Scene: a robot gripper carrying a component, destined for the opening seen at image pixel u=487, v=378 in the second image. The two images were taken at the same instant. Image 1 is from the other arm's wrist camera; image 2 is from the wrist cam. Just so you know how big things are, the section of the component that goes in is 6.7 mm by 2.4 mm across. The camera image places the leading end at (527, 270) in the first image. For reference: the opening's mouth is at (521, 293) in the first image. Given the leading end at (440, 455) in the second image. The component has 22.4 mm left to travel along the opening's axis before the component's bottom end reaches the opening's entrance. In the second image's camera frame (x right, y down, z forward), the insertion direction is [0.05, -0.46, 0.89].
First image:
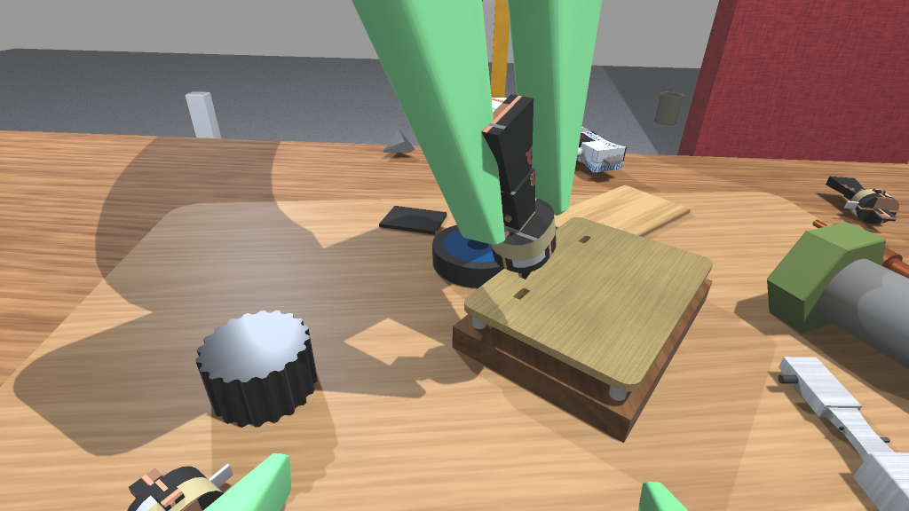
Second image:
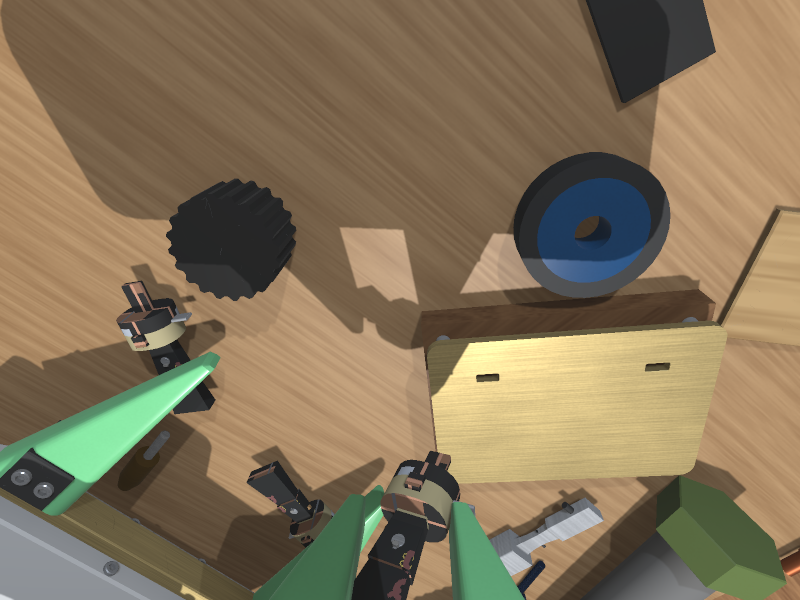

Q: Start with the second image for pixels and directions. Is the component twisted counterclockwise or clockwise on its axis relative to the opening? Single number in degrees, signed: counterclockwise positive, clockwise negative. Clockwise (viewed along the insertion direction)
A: 0

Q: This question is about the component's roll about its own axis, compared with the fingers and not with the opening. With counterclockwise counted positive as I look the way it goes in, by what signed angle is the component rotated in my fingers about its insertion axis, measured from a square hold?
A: 9°

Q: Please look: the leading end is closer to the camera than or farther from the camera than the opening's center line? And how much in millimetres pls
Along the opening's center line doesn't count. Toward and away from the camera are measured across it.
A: Farther, 10 mm

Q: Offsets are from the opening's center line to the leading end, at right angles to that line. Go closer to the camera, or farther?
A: Closer.

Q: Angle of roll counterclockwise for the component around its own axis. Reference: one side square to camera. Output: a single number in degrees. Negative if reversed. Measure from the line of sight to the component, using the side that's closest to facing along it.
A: 21

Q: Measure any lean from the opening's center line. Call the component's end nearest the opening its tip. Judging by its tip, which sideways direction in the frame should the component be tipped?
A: Left

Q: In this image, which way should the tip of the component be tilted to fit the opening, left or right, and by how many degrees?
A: Left, 21 degrees
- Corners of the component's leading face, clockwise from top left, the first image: (529, 262), (536, 264), (525, 280), (518, 277)
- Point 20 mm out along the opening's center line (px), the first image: (527, 245)
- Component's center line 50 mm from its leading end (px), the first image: (507, 131)
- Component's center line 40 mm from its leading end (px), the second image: (382, 586)
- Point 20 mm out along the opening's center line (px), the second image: (496, 421)
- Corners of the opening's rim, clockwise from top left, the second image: (476, 375), (499, 373), (499, 381), (476, 382)
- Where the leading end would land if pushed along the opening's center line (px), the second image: (438, 404)
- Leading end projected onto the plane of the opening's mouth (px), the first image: (521, 328)

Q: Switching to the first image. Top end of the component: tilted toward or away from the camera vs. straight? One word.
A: toward

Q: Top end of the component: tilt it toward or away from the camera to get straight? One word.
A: away
